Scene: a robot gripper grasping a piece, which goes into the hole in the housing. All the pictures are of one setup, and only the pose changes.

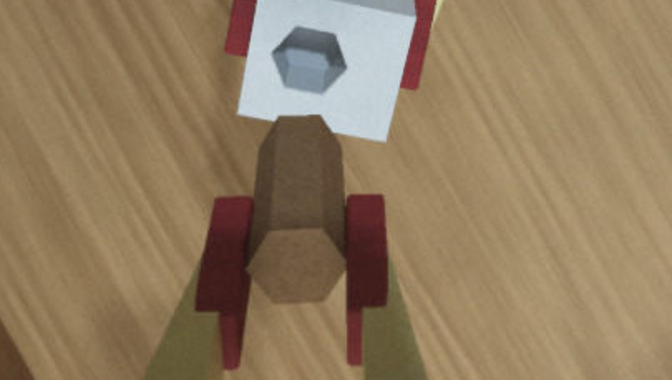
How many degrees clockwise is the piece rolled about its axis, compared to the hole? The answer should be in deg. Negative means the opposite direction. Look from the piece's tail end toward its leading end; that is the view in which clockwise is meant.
-12.0

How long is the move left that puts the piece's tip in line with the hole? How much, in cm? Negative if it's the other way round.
0.10

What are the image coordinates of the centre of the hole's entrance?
[309, 61]

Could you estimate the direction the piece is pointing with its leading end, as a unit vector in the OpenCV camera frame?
[-0.11, -0.41, 0.90]

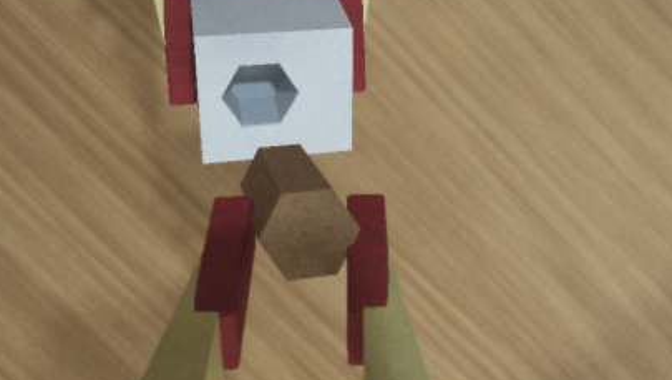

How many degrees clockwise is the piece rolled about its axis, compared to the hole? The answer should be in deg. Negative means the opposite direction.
0.0

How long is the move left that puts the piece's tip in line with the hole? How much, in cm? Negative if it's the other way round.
0.03

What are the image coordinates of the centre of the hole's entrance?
[260, 95]

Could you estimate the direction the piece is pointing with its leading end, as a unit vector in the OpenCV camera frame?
[-0.26, -0.12, 0.96]

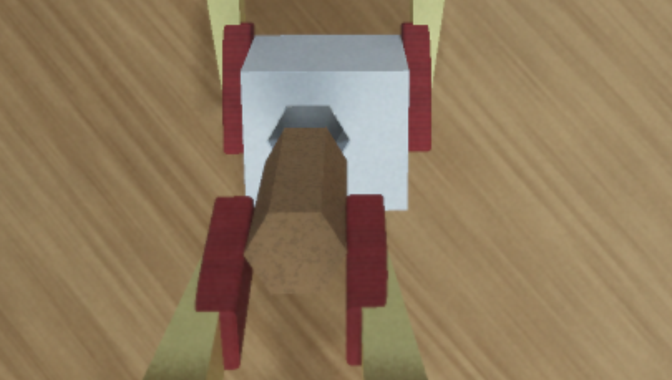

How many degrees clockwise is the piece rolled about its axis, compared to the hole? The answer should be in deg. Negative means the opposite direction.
0.0

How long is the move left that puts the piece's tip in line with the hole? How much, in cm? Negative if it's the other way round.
0.00

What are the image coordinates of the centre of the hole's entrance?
[308, 140]

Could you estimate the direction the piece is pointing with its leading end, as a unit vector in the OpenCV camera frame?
[-0.08, -0.29, 0.95]

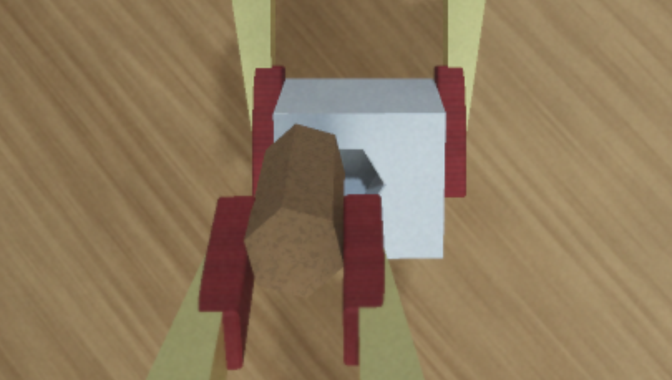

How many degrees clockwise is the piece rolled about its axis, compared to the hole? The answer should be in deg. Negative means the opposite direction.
17.5

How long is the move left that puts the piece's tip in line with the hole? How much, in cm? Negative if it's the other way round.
-0.79

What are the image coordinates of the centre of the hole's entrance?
[342, 185]

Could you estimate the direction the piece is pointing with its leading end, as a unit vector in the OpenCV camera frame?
[-0.08, -0.29, 0.95]

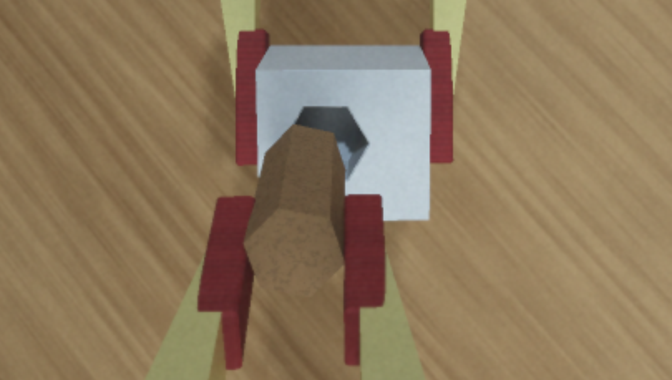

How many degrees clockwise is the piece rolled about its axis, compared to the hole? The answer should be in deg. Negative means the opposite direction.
13.7

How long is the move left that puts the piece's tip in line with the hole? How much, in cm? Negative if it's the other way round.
-0.35

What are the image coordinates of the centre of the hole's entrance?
[326, 144]

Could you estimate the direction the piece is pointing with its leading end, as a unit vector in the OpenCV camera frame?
[-0.08, -0.29, 0.95]

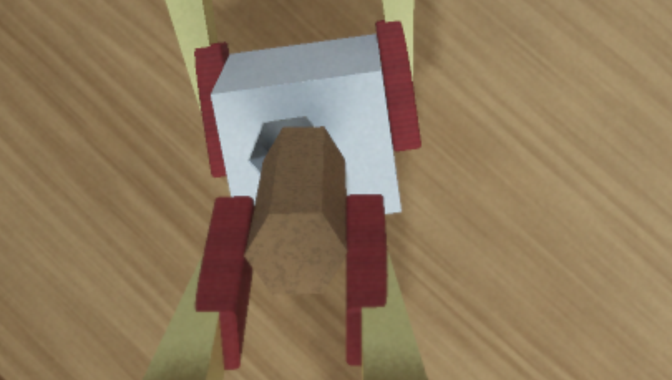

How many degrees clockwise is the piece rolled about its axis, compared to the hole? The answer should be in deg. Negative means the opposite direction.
8.0

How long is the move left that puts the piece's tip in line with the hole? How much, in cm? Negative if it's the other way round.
0.29

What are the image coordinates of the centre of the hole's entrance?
[290, 154]

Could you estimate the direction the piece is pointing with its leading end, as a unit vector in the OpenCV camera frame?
[-0.10, -0.29, 0.95]

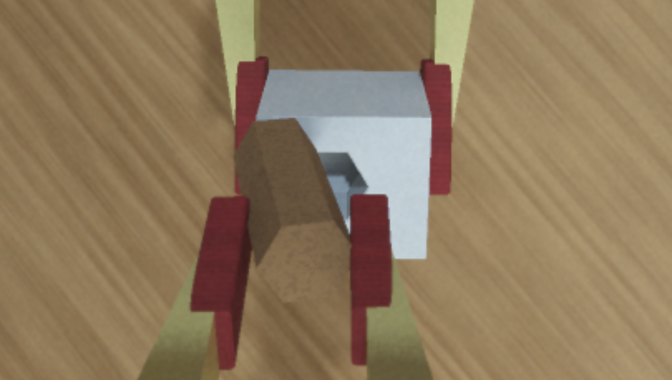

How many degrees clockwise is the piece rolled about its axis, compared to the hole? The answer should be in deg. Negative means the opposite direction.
-0.6

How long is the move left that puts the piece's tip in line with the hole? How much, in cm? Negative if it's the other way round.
-1.08

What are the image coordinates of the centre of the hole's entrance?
[325, 187]

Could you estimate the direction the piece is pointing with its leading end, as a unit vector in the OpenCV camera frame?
[-0.28, -0.37, 0.89]

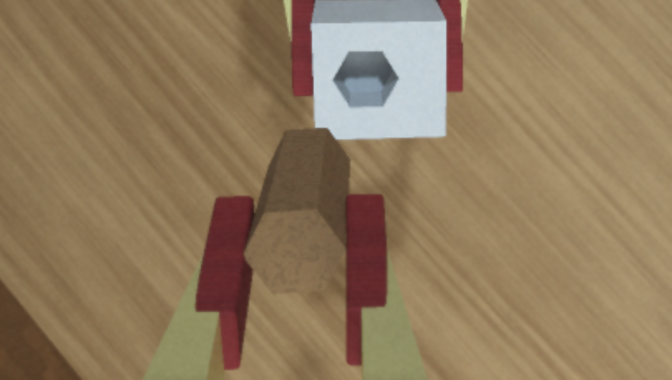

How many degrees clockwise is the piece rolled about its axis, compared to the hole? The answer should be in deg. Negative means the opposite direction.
-2.7

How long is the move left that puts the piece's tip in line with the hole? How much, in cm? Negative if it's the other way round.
-1.23

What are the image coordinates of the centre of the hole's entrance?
[365, 79]

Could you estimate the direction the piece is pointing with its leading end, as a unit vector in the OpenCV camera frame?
[-0.06, -0.27, 0.96]
